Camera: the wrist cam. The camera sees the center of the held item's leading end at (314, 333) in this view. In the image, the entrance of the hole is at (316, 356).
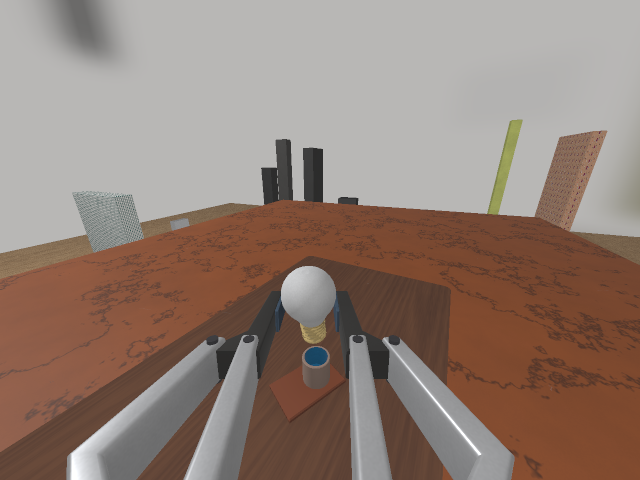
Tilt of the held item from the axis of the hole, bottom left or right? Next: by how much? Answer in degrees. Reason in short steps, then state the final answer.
Bottom at (314, 333)
50 mm back along its center line: (306, 277)
If it were straight, that would be at (313, 268)
The difference has a component of 6.8 px left
At about 1.68 px/mm, that's 6.8 / 1.68 = 4.0 mm
Its top leans asin(4.0 / 50) = 5° that way, so its bottom points right
So: Right, 5°
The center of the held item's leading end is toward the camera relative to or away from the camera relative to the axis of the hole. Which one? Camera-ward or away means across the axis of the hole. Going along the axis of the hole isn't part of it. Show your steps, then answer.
Bottom at (314, 333), hole at (316, 356)
Gap along the axis ≈ 24.7 mm
Pushed straight in, it lands at (314, 361)
Its miss has a component of 4.8 px toward the camera
Scale that way ≈ 1.12 px/mm
Offset = 4.8 / 1.12 = 4.3 mm
So: Toward
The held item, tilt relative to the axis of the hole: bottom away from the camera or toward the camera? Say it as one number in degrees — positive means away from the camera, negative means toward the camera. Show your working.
If it were straight, the held item would be seen about 48° from end-on
It's seen about 38° from end-on
Its top leans 48 - 38 = 10° toward the camera, so its bottom points away from the camera
So: 10
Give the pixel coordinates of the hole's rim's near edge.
(316, 366)
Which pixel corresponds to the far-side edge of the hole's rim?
(315, 347)
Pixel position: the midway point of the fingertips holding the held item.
(309, 300)
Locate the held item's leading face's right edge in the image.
(325, 332)
